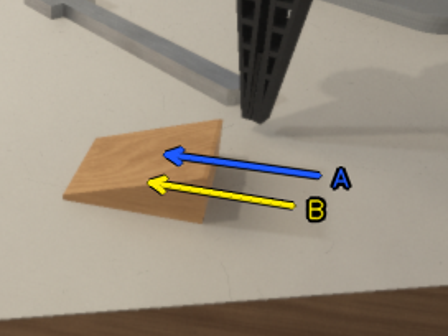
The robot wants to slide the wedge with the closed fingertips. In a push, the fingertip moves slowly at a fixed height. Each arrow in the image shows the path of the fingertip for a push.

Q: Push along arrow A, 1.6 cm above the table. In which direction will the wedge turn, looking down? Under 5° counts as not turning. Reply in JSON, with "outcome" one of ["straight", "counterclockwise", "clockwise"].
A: {"outcome": "straight"}
